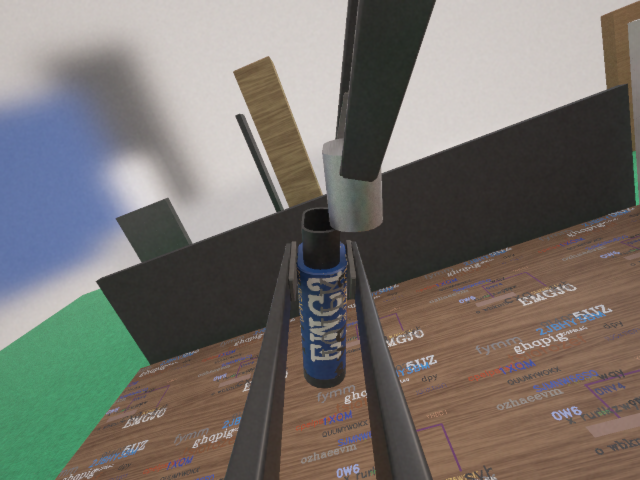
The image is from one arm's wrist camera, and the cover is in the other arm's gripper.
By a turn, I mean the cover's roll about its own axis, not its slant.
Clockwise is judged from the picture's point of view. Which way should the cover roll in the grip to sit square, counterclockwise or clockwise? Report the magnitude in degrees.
counterclockwise, 3°

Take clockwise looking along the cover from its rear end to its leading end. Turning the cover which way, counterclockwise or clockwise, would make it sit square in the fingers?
counterclockwise

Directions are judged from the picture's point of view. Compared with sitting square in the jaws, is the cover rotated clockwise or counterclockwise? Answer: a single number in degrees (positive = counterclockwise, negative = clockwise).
-3
